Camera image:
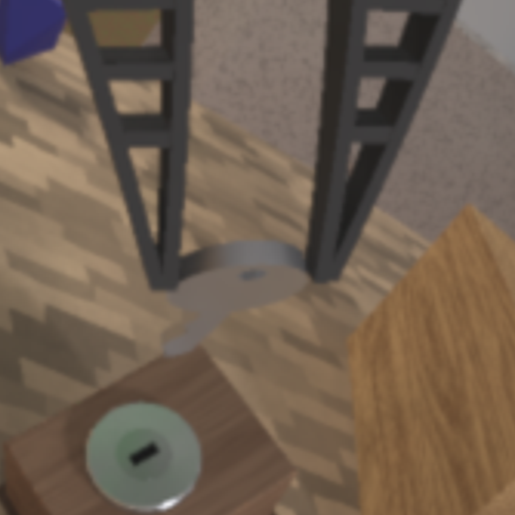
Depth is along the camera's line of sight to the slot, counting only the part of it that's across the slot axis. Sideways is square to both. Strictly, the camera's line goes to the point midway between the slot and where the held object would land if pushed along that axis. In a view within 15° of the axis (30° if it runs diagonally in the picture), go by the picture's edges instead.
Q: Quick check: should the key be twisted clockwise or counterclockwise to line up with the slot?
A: counterclockwise
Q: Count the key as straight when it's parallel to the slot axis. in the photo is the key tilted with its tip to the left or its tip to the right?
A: left
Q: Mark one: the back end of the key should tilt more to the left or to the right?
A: left
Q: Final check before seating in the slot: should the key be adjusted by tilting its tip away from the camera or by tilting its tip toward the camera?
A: It should be adjusted by tilting its tip 11.0° toward the camera.
